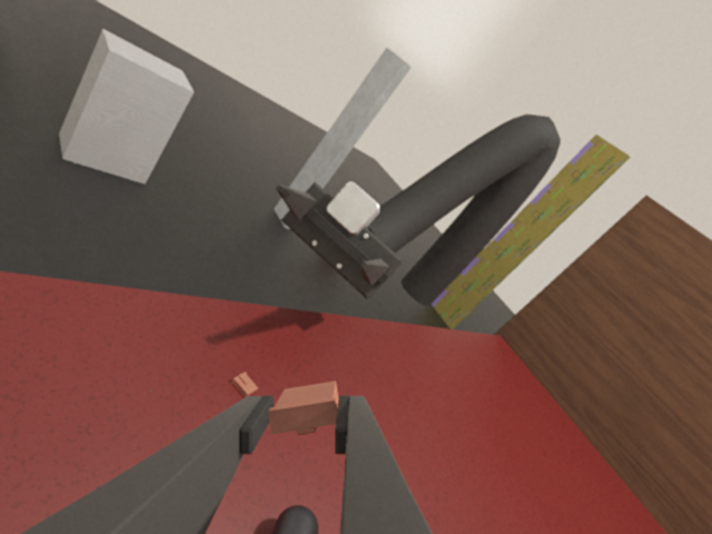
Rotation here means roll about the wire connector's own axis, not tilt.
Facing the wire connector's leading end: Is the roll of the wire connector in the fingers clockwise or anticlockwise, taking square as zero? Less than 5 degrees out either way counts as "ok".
Clockwise

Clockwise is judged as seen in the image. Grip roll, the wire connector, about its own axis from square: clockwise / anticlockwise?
Anticlockwise

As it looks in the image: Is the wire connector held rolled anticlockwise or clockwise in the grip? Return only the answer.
Anticlockwise
